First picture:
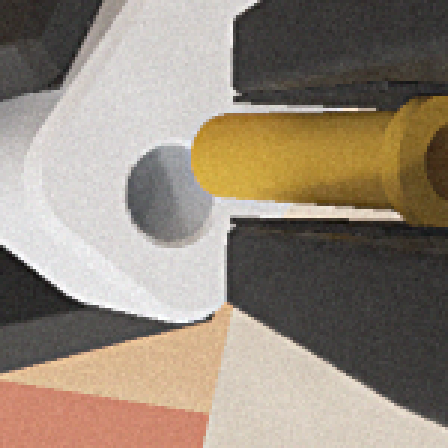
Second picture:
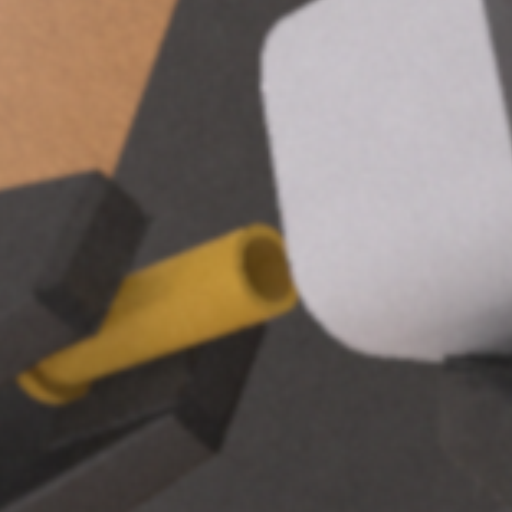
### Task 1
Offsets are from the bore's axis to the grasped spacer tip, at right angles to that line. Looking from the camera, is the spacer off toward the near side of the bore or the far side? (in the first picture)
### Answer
Near side
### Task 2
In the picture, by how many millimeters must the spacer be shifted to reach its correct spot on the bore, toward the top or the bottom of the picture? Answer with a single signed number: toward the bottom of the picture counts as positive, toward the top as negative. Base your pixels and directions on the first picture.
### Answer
+4 mm
